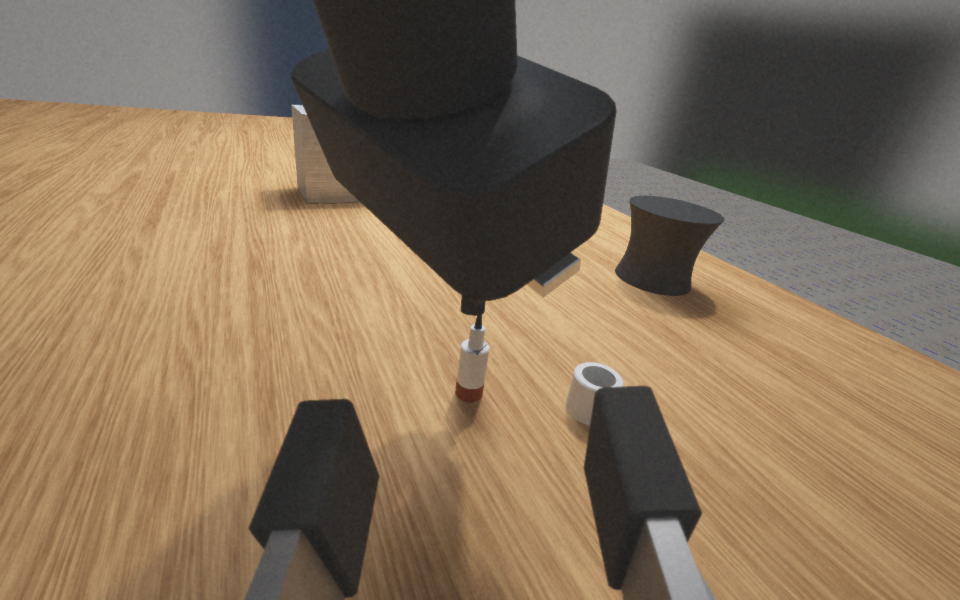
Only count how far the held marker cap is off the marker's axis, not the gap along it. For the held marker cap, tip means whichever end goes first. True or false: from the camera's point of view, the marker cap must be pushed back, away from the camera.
True
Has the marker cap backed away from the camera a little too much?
No
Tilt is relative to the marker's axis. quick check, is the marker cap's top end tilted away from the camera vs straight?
yes
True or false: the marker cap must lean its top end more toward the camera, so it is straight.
True
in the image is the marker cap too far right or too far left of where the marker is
too far left
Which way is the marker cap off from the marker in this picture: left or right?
left
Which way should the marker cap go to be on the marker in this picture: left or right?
right
